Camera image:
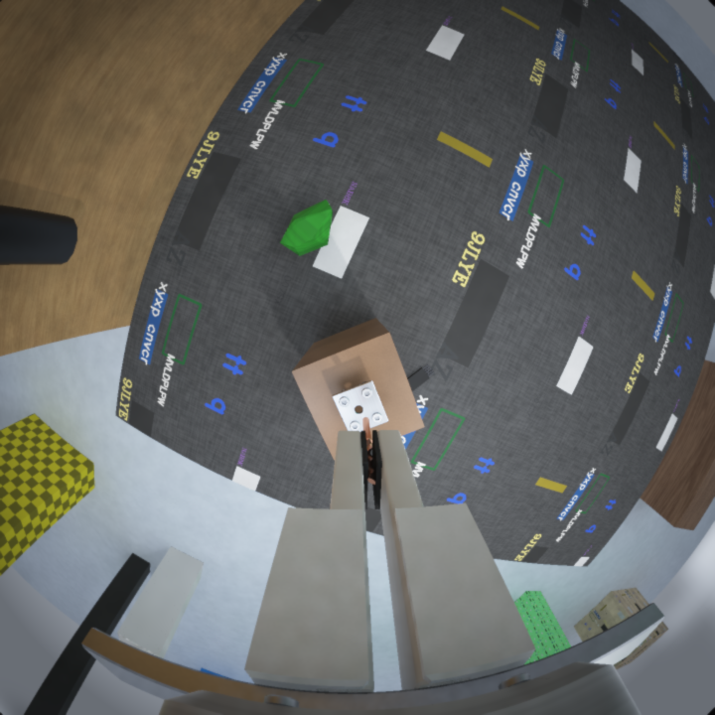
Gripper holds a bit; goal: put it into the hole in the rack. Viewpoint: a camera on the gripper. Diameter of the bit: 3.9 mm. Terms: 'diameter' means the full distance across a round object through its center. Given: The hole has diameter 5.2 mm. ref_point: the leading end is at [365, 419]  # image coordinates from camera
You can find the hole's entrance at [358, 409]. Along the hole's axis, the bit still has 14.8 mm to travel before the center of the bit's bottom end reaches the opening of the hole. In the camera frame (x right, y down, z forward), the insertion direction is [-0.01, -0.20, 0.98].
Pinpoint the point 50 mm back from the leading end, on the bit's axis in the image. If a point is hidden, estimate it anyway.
[370, 467]
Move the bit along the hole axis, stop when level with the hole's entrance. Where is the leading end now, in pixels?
[364, 410]
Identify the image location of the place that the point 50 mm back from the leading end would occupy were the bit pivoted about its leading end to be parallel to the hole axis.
[370, 467]
